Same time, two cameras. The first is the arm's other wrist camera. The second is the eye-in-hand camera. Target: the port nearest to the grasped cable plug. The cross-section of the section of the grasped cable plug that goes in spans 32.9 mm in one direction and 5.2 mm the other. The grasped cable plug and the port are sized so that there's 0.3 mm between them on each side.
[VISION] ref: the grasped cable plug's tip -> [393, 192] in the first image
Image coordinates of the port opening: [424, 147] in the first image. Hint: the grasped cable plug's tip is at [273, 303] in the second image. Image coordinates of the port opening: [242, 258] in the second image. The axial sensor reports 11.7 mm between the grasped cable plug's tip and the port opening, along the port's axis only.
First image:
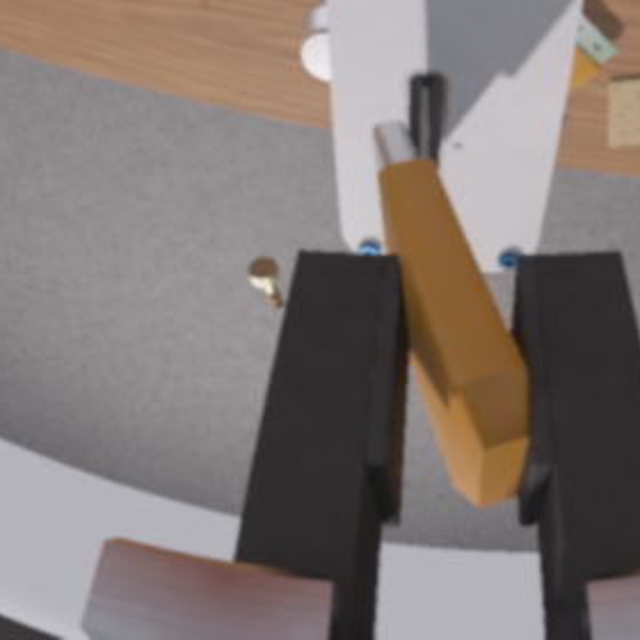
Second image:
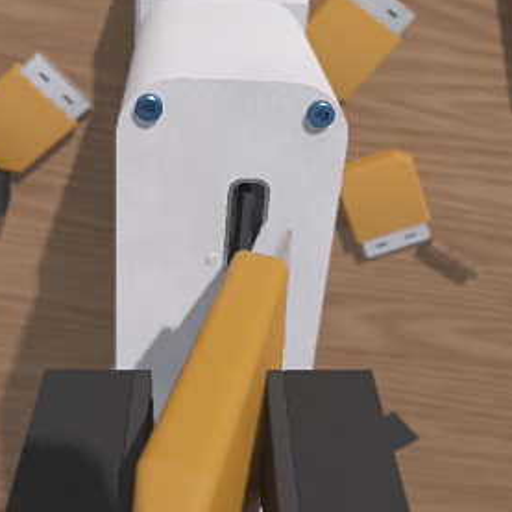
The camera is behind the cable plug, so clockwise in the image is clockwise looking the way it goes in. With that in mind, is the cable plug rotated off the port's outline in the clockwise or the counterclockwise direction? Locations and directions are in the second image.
It's rotated off in the counterclockwise direction.
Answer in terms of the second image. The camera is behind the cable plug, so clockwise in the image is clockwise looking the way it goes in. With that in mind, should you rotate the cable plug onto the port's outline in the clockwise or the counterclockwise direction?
Rotate it in the clockwise direction.
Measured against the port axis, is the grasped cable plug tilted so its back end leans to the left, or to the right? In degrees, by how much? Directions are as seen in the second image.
left, 19.3 degrees
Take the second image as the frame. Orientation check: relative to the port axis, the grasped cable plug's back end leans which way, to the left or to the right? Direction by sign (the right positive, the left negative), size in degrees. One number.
-19.3
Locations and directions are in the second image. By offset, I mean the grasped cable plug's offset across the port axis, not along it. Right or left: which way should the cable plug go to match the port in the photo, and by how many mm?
Left, 4.3 mm
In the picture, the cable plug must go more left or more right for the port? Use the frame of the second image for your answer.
More left
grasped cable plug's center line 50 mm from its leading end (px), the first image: [495, 460]
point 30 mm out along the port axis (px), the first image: [410, 279]
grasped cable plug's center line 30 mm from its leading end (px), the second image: [222, 455]
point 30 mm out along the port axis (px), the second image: [258, 392]
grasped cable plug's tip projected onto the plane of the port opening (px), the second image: [265, 258]
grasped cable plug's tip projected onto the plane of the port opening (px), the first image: [400, 145]
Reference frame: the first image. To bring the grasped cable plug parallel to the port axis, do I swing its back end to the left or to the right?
left
